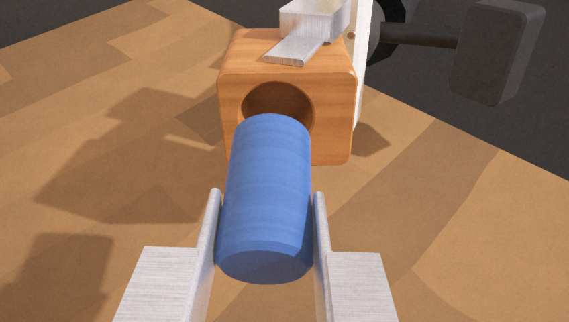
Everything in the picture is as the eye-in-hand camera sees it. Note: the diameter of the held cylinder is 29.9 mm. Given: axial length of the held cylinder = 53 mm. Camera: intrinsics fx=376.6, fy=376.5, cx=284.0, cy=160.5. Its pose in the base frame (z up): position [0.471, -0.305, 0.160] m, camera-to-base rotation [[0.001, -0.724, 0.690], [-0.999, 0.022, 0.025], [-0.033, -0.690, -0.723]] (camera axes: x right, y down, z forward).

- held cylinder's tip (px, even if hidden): (272, 137)
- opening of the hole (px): (276, 117)
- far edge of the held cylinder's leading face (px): (270, 158)
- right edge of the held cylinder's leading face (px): (305, 139)
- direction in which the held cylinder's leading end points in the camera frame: [0.03, -0.78, 0.62]
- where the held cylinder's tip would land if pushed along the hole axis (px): (273, 113)
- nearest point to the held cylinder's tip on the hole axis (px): (275, 142)

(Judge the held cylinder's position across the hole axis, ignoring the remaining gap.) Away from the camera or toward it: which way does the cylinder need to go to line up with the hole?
away

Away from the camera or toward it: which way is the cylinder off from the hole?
toward

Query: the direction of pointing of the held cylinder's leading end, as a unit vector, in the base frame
[1.00, -0.03, 0.09]

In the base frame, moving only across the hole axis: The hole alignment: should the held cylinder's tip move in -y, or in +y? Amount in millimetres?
-y, 1.0 mm

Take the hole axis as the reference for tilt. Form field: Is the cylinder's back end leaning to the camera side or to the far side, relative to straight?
The back end leans 16° to the far side.

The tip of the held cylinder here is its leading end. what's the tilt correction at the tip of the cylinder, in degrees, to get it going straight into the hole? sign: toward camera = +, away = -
-16°

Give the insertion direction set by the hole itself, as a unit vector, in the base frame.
[0.98, 0.00, -0.19]

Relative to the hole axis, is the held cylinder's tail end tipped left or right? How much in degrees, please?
0°
